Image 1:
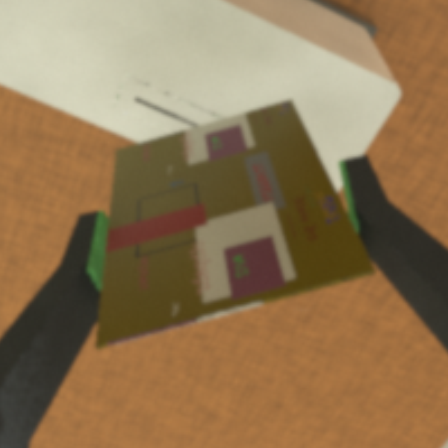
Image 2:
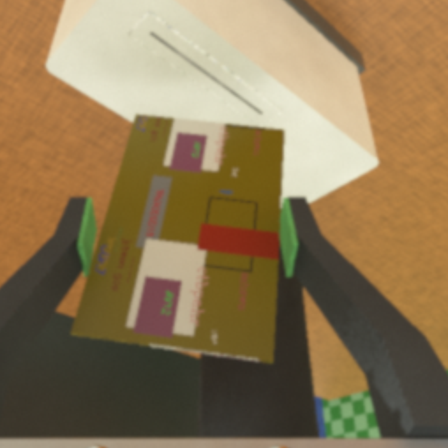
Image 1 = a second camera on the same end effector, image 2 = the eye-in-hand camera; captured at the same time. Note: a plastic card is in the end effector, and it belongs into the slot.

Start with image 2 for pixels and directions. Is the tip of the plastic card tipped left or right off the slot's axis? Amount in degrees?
6 degrees right
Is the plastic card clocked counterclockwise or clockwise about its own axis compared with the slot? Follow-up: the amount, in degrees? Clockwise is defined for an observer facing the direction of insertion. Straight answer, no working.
41 degrees counterclockwise
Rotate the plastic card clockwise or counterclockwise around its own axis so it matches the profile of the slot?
clockwise
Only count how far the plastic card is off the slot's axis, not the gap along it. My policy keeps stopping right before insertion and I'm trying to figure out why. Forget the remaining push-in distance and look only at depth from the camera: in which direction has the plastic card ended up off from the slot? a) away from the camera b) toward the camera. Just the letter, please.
a
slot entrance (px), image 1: [214, 133]
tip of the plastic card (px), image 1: [203, 125]
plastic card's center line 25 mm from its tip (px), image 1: [209, 163]
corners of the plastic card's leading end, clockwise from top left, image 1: [120, 148], [287, 100], [287, 102], [121, 150]
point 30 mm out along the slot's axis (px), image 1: [211, 178]
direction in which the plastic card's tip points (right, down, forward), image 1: [-0.09, -0.50, 0.86]
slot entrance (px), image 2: [210, 76]
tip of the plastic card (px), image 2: [209, 122]
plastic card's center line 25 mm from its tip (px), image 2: [200, 174]
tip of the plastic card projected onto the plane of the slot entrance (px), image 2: [210, 95]
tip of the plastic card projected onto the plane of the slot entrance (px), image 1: [205, 107]
